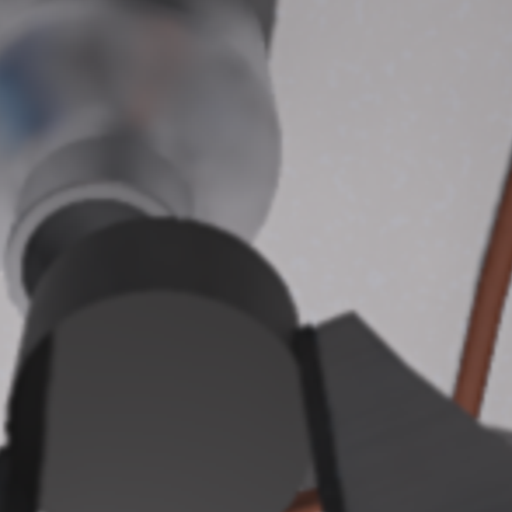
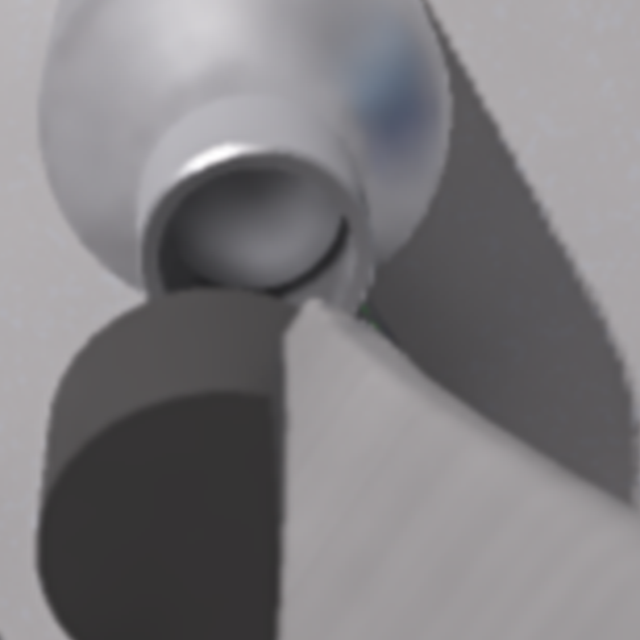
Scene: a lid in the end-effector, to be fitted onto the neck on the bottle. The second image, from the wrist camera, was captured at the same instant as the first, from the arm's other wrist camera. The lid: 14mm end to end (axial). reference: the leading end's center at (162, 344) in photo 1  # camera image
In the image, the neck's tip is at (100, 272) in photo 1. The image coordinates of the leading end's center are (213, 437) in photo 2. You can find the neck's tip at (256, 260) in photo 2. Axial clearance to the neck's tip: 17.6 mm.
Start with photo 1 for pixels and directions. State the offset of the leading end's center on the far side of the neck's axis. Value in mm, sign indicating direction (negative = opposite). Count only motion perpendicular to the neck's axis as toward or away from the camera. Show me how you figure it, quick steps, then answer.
Photo 1: leading end at (162, 344), neck at (100, 272)
Photo 2: leading end at (213, 437), neck at (256, 260)
Let g be the gap along the axis, d the offset away from photo 1's camera, and s the offset to the right in photo 1
s ≈ 5.5 mm
In photo 1 it looks 5.0 mm out along the axis: 0.42 g + 0.91 d - 0.04 s = 5.0
In photo 2 it looks 11.2 mm out along the axis: 0.4 g - 0.82 d + 0.42 s = 11.2
Solving: g = 17.5 mm, d = -2.3 mm
Answer: -2.3
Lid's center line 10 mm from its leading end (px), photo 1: (160, 406)
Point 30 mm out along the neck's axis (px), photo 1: (82, 449)
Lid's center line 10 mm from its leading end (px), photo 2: (218, 519)
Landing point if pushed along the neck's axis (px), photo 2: (210, 321)
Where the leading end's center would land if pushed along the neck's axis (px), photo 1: (163, 252)
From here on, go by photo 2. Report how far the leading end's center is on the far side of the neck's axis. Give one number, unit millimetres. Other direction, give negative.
4.7
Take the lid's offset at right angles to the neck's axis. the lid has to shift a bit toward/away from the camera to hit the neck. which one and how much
toward, 4.7 mm
